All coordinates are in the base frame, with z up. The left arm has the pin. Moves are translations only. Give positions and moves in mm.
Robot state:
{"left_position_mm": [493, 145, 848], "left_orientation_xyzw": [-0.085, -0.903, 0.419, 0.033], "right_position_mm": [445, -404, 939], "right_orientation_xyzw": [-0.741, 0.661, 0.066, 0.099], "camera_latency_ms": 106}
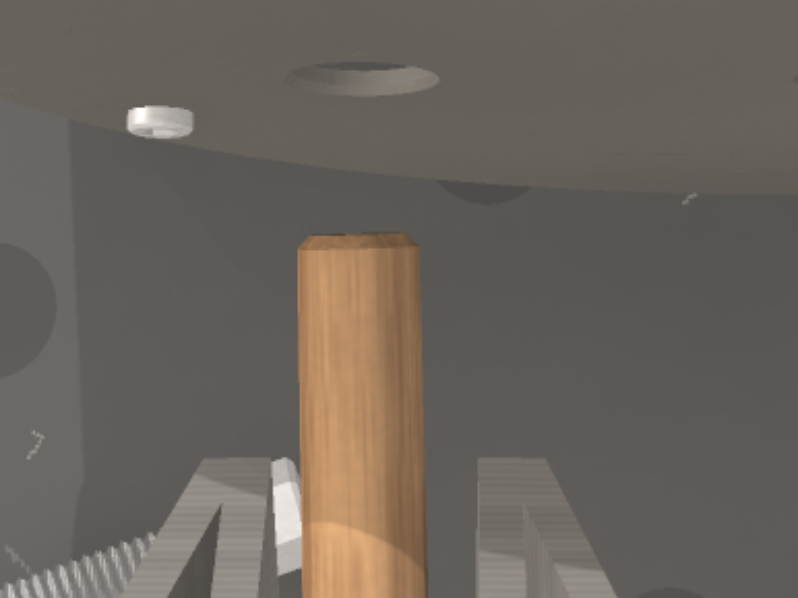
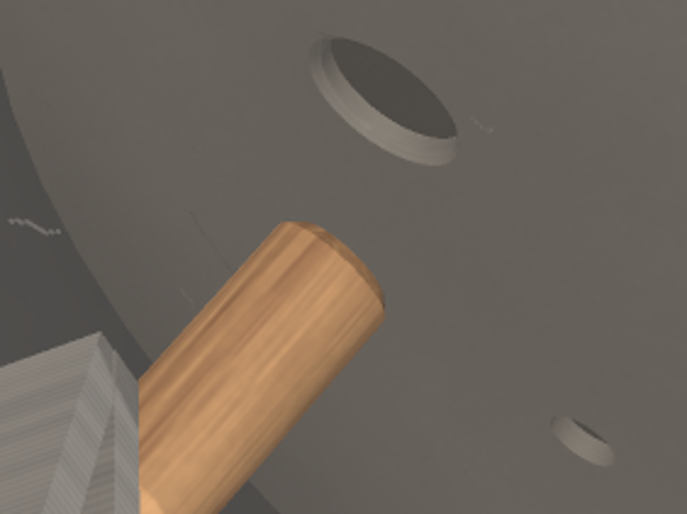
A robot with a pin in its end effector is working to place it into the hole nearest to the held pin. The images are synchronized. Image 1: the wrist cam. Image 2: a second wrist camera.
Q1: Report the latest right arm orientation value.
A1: [-0.741, 0.661, 0.066, 0.099]

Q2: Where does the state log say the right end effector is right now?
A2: [445, -404, 939]
